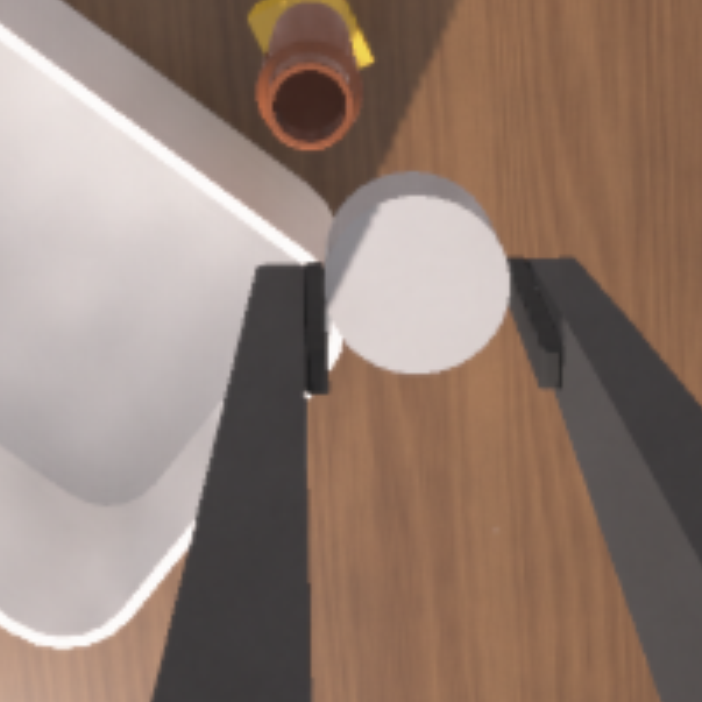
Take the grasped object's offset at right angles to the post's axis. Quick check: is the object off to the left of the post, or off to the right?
It's off to the right.

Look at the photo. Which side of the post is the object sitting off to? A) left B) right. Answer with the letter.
B

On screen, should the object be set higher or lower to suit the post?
higher
